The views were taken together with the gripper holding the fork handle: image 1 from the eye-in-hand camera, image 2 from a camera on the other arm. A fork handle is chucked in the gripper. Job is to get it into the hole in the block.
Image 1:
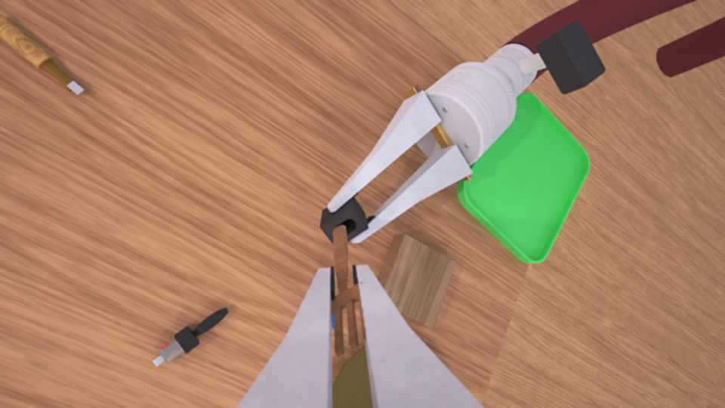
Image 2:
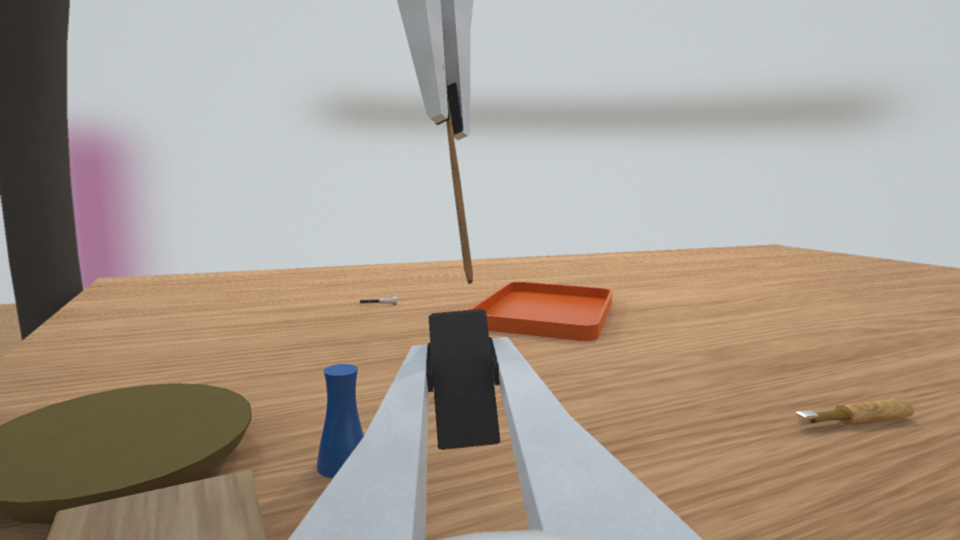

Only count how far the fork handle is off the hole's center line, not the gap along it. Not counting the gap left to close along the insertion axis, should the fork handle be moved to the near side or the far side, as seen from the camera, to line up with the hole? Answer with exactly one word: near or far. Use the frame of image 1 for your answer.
far

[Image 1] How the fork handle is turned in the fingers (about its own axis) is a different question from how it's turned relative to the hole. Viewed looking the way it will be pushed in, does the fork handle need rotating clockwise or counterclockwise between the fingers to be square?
clockwise

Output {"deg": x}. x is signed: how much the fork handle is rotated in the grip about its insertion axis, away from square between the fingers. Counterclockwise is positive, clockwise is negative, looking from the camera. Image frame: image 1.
{"deg": 27}

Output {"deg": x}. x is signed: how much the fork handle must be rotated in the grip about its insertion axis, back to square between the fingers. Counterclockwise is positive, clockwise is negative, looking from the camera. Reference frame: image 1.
{"deg": -27}

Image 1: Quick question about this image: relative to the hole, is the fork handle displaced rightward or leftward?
It's displaced leftward.

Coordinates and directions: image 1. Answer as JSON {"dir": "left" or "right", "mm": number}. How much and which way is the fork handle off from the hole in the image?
{"dir": "left", "mm": 4.2}
